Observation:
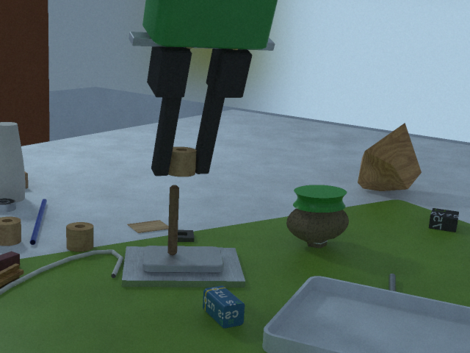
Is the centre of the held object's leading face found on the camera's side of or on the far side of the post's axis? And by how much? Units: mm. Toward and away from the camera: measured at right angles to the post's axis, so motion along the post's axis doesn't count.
Can't tell exactly from this view: somewhere between 7.0 mm to the camera's side and 6.0 mm to the far side. I'd look again from closer, or from another side.
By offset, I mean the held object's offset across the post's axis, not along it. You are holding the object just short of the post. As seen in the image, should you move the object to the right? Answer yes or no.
No
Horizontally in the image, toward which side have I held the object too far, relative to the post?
The right.
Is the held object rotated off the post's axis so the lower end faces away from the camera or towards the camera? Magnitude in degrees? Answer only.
0 degrees
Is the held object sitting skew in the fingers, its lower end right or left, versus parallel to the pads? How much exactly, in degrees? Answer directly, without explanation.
0 degrees
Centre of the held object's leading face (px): [180, 173]
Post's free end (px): [174, 185]
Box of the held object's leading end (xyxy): [166, 169, 195, 177]
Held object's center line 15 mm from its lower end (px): [181, 154]
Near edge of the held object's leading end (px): [180, 177]
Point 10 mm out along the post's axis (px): [174, 173]
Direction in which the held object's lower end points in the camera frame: [-0.06, 0.97, 0.23]
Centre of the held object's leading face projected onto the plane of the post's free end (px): [180, 185]
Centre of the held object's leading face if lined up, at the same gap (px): [174, 173]
